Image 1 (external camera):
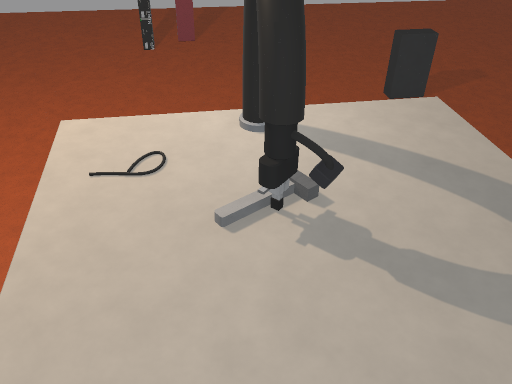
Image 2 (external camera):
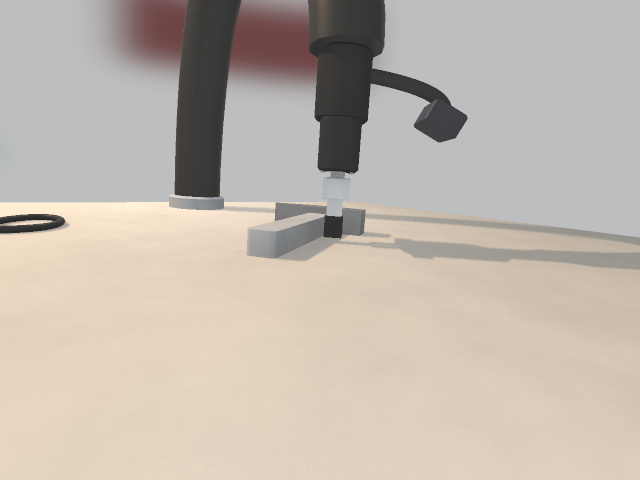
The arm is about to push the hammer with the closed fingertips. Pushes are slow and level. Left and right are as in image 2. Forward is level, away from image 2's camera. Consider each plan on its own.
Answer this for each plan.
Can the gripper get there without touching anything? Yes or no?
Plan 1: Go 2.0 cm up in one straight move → Yes
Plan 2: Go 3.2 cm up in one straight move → Yes
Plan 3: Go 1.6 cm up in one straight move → Yes
